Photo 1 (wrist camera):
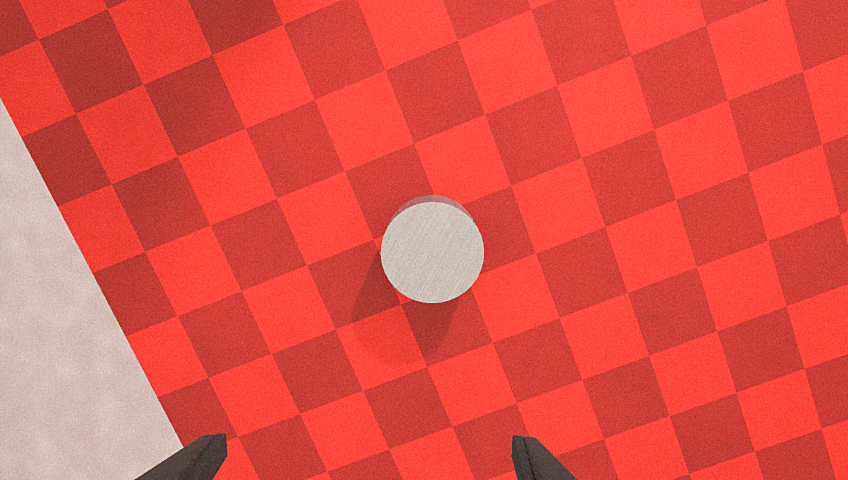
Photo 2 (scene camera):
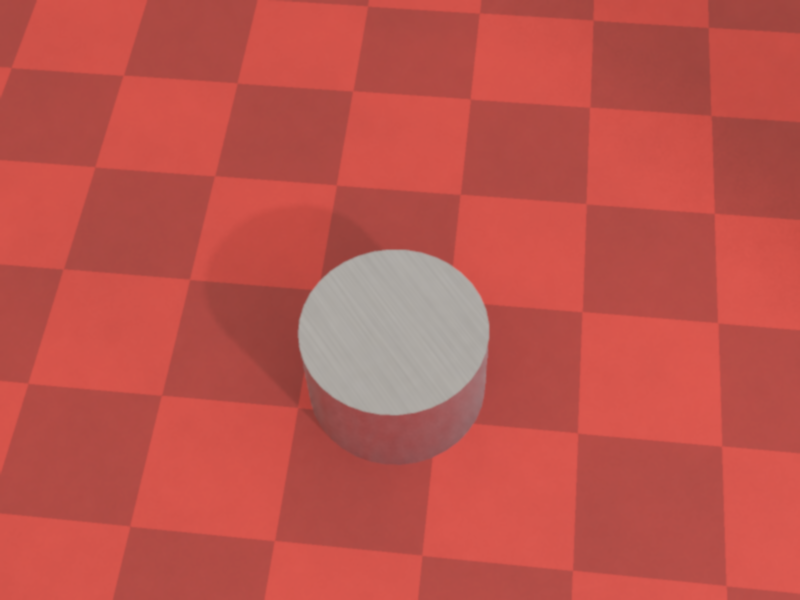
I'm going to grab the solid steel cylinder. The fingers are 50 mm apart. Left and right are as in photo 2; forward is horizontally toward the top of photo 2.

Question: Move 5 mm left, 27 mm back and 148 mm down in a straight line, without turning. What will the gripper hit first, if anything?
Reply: Nothing
